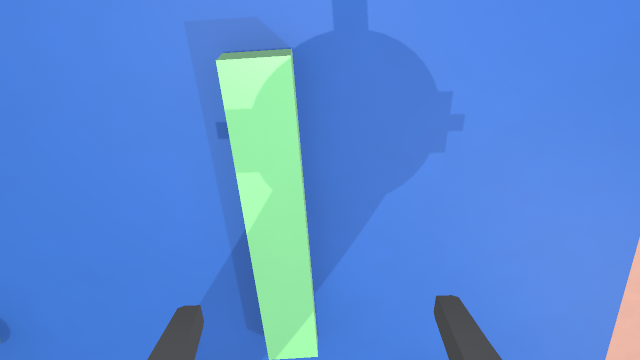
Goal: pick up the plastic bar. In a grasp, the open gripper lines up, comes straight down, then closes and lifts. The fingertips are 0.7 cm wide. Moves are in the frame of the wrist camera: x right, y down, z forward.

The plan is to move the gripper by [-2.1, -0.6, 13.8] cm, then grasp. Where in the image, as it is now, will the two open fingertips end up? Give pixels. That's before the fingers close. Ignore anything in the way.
[233, 229] and [335, 225]

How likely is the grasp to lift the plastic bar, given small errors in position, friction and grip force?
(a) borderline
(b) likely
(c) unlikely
b

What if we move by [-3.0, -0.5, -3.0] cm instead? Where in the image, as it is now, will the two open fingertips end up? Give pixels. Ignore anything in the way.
[5, 335] and [327, 322]

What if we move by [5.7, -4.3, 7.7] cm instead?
[374, 164] and [510, 159]
